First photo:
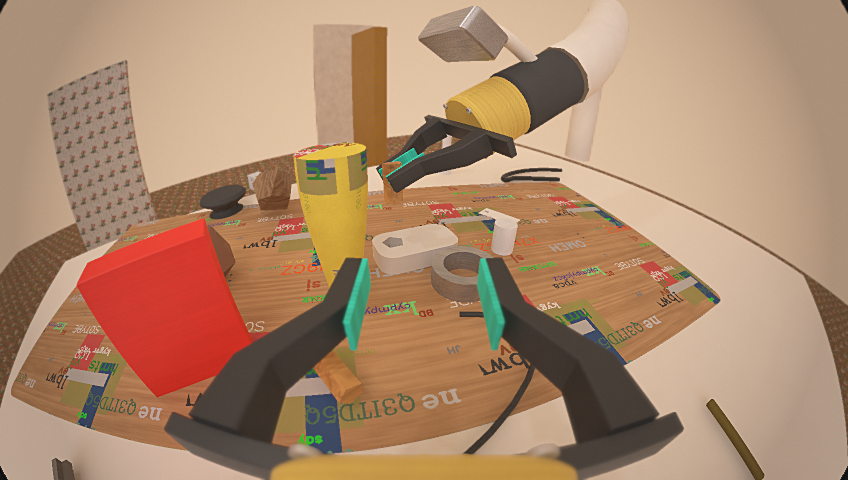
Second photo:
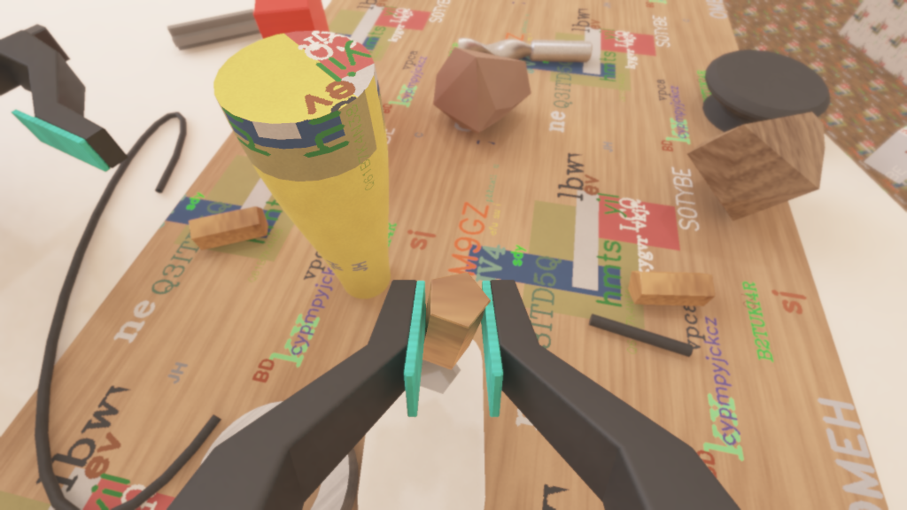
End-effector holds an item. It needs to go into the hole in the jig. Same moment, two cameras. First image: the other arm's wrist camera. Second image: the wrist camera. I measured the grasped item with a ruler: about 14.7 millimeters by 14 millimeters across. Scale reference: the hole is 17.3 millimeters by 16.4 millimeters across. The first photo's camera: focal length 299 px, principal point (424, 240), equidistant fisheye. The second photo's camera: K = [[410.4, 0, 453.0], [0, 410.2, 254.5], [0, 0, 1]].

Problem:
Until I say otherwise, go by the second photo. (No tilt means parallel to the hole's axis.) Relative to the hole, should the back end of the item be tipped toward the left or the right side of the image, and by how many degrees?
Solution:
Toward the left side, 8 degrees
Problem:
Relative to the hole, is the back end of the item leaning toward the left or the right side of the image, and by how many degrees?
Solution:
Toward the right side, 8 degrees
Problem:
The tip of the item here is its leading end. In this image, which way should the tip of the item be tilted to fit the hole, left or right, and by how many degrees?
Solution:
Right, 8 degrees
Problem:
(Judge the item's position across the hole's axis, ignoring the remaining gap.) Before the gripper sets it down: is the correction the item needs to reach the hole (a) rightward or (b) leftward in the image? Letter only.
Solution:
b
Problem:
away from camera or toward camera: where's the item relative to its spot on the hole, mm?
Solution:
toward camera, 3.6 mm
